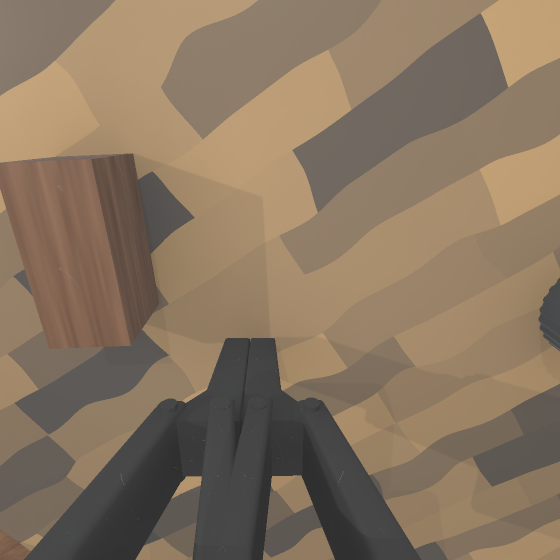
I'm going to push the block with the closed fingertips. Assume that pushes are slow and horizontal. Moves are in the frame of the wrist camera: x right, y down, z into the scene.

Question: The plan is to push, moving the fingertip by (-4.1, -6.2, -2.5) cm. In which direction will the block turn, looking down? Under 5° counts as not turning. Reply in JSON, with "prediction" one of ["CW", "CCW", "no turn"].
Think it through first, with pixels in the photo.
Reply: The push goes from (250, 360) to (121, 190).
In the photo, it goes mostly up.
The center of mass is at (92, 247). Projected to the push's height, it's at (96, 245).
The push's line passes right of the center of mass.
Pushing up, right of the center of mass, turns it counterclockwise.
Answer: {"prediction": "CCW"}
